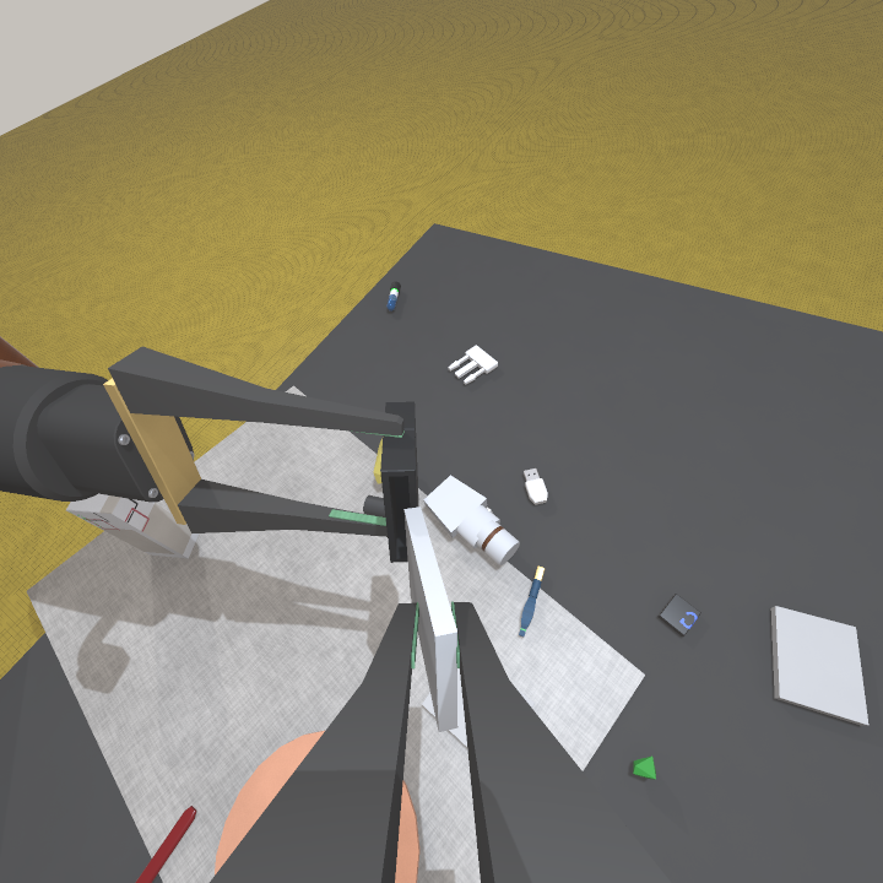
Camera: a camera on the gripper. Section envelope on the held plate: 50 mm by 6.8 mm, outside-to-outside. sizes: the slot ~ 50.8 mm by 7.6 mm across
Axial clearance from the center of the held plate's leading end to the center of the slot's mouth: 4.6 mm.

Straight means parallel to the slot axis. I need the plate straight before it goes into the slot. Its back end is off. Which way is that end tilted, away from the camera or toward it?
Toward the camera.
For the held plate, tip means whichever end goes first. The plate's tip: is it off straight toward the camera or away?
Away, by 10°.
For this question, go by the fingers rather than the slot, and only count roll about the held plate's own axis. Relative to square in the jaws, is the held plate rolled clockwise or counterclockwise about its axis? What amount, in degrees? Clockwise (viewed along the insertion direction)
1° counterclockwise
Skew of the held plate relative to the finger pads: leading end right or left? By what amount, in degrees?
11° left
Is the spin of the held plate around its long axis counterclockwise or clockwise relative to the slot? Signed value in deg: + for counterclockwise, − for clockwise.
0
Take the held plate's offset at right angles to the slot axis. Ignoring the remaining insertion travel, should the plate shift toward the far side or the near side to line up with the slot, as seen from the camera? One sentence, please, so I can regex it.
It should shift toward the near side.
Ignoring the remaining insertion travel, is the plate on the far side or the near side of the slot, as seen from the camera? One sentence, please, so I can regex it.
It is on the far side.
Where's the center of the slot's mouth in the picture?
(401, 520)
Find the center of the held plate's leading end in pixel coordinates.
(415, 553)
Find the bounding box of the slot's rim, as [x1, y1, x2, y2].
[388, 475, 413, 559]
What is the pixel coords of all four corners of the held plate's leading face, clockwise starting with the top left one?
(404, 508), (420, 506), (424, 593), (410, 595)
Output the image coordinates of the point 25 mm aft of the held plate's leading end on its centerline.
(425, 597)
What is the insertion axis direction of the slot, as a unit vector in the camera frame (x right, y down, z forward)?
[-0.05, -0.62, 0.78]
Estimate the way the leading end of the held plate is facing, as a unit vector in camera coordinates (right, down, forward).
[-0.22, -0.47, 0.86]
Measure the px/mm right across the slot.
2.4
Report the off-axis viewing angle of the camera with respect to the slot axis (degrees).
48
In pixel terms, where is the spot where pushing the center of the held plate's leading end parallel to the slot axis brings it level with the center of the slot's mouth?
(415, 545)
